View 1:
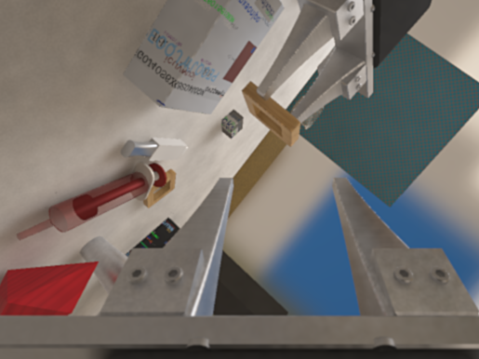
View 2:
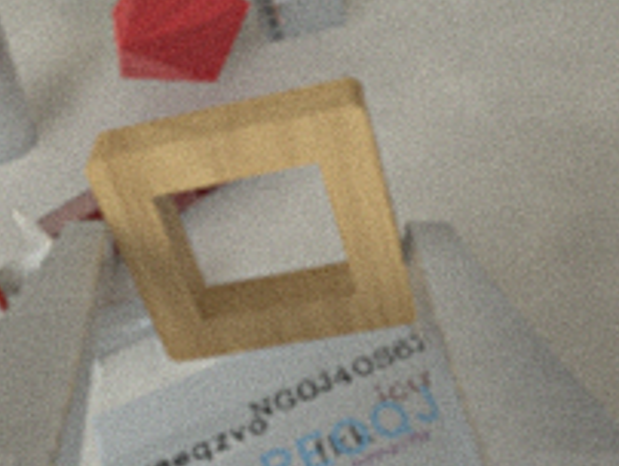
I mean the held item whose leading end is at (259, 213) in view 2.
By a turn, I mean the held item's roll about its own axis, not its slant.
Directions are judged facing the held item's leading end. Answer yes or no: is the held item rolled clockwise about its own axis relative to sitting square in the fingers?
Yes
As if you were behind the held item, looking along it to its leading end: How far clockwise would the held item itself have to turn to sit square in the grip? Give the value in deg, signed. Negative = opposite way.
+17
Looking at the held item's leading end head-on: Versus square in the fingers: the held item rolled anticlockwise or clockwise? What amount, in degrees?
Clockwise, 17 deg
